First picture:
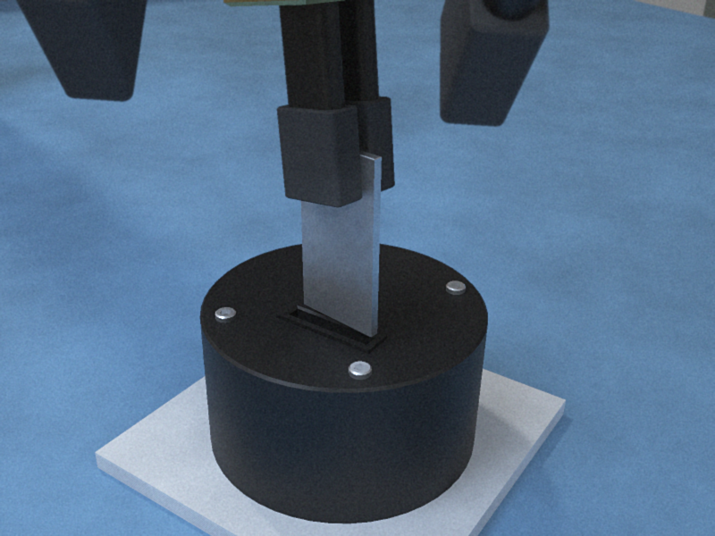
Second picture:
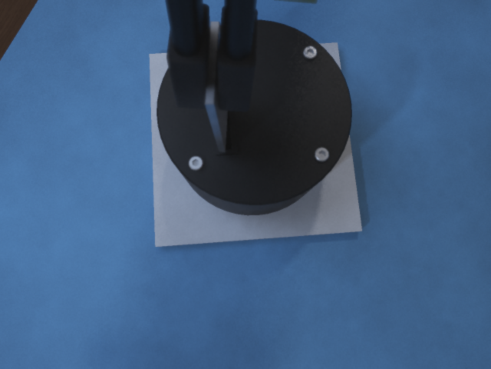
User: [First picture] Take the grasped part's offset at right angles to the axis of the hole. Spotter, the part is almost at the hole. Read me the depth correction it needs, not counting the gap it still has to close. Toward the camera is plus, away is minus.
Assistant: -2 mm
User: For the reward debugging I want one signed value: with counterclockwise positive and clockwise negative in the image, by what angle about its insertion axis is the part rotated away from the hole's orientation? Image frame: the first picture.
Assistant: -7°
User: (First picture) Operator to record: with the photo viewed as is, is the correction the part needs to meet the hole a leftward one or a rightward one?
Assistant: Leftward
